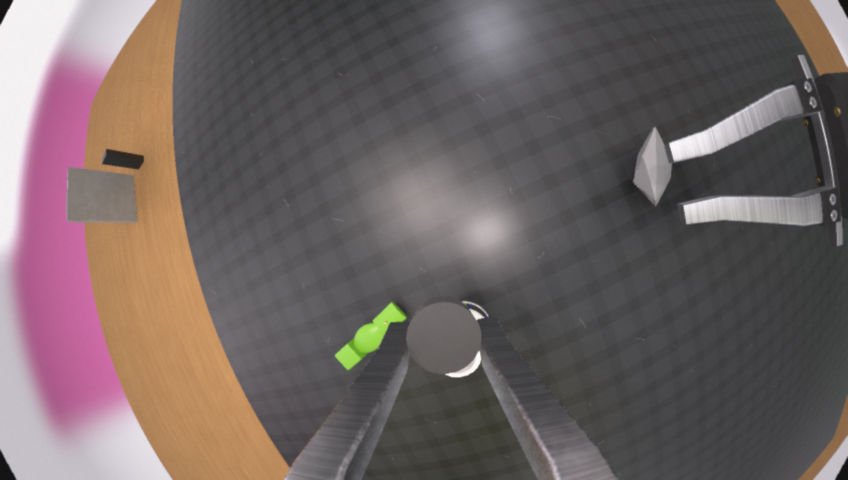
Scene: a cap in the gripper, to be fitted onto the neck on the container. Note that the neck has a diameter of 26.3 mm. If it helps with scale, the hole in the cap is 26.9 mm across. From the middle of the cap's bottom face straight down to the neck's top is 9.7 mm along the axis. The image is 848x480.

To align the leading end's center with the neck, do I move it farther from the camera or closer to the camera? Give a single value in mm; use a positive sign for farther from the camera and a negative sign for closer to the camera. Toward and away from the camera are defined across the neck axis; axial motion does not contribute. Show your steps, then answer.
Leading end at (443, 326), neck at (455, 355)
Gap along the axis ≈ 9.7 mm
Pushed straight on, it lands at (446, 320)
Its miss has a component of 29.8 px closer to the camera
Scale that way ≈ 1.79 px/mm
Offset = 29.8 / 1.79 = 16.6 mm
Answer: +16.6
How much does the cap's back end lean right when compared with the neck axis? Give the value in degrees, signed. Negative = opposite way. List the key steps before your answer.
Leading end at (443, 326)
20 mm back along its center line: (443, 336)
If it were straight, that would be at (436, 341)
The difference has a component of 5.5 px right
At about 2.44 px/mm, that's 5.5 / 2.44 = 2.3 mm
Its back end leans asin(2.3 / 20) = 7° that way, so its leading end points left
Answer: +7
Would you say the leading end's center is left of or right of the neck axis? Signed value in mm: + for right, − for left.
-10.8
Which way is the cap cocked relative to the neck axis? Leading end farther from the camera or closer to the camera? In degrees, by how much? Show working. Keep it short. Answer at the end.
Leading end at (443, 326)
20 mm back along its center line: (443, 336)
If it were straight, that would be at (436, 341)
The difference has a component of 7.1 px closer to the camera
At about 2.23 px/mm, that's 7.1 / 2.23 = 3.2 mm
Its back end leans asin(3.2 / 20) = 9° that way, so its leading end points farther from the camera
Answer: 9° farther
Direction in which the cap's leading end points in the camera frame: [0.05, 0.10, 0.99]
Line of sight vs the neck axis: 25°
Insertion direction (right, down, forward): [0.21, -0.02, 0.98]
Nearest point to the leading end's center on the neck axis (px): (453, 363)
